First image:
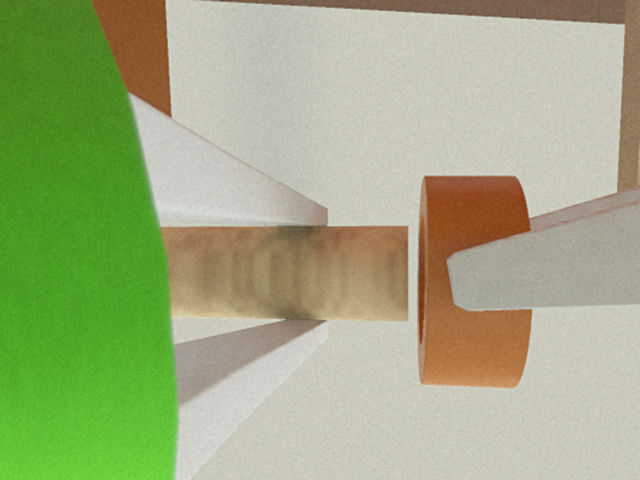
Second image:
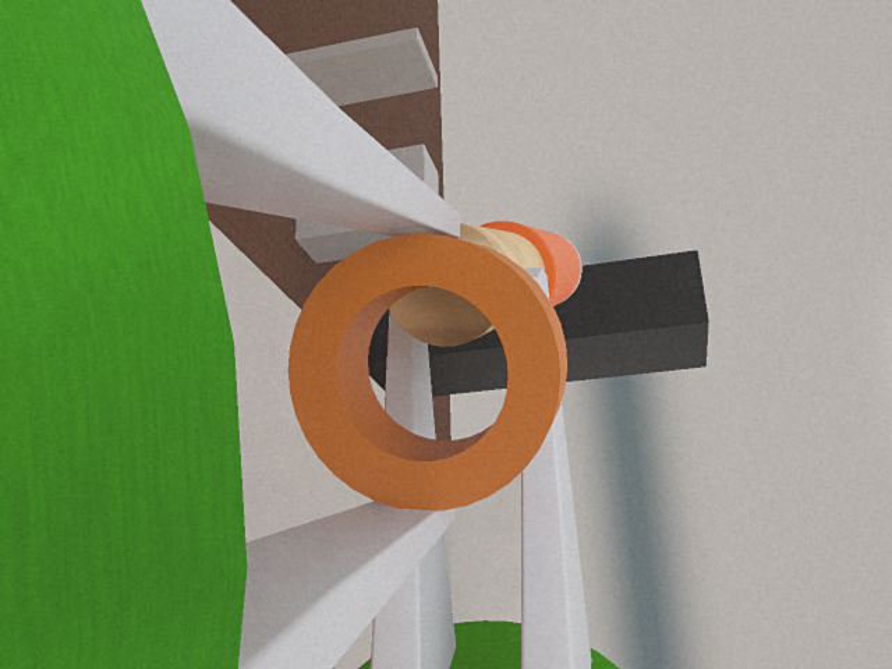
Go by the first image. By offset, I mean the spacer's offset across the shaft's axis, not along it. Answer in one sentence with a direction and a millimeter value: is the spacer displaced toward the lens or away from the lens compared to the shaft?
It is displaced 13.6 mm toward the lens.
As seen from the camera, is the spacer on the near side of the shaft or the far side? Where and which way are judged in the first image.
near
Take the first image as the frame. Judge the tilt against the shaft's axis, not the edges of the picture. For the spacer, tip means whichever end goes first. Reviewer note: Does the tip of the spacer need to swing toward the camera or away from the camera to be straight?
The tip needs to swing 1.6° away from the camera.
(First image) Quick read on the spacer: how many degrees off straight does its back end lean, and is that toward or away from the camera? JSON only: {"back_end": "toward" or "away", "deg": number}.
{"back_end": "away", "deg": 1.6}
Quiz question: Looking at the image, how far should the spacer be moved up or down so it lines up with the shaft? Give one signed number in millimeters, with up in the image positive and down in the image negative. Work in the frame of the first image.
+1.2 mm
